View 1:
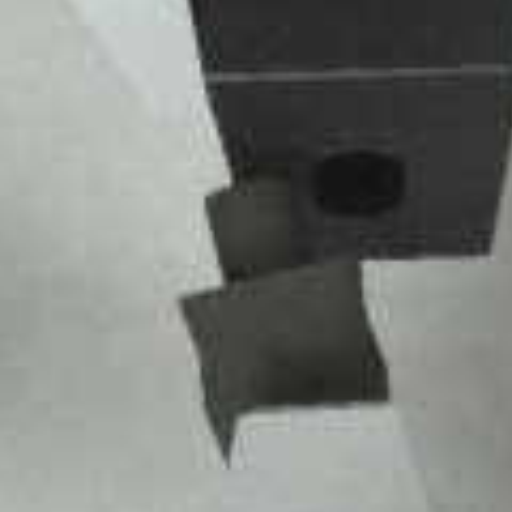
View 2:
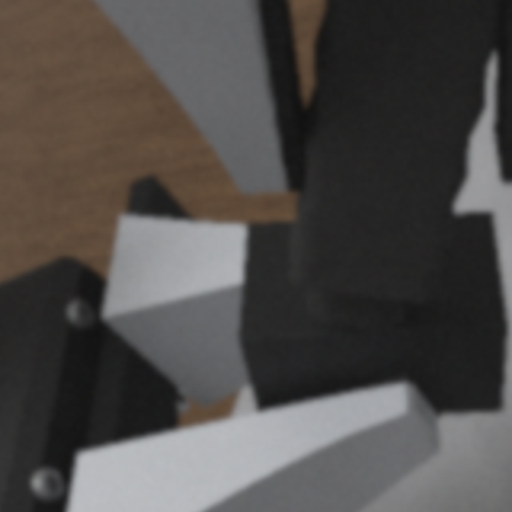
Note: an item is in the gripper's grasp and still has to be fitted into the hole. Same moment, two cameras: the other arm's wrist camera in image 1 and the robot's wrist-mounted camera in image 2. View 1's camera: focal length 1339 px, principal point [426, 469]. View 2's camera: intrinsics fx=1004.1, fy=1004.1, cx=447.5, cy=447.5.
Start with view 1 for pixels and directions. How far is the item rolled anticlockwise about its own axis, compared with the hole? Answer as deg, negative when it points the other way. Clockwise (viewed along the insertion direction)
0.4
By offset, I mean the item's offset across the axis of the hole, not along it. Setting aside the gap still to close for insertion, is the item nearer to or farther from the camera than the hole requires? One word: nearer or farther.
nearer
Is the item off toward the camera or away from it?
toward
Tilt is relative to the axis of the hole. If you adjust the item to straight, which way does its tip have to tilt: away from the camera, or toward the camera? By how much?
Away from the camera, 12.9 degrees
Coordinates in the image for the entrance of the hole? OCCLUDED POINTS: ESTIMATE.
[358, 186]
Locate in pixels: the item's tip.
[251, 195]
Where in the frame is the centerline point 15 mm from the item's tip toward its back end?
[296, 377]
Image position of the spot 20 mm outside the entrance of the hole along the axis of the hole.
[368, 419]
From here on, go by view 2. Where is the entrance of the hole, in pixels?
[376, 275]
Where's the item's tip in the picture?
[354, 312]
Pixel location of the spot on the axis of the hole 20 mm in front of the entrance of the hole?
[366, 158]
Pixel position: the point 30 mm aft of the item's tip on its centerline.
[394, 98]
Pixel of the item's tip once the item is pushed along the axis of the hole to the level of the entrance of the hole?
[355, 322]
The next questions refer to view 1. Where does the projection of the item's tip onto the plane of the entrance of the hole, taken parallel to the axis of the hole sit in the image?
[251, 174]
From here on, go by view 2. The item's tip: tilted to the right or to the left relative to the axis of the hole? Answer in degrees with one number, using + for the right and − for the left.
-13.9
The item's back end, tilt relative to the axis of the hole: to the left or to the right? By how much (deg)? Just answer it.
right, 13.9°
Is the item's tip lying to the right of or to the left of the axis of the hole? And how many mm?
left, 3.5 mm
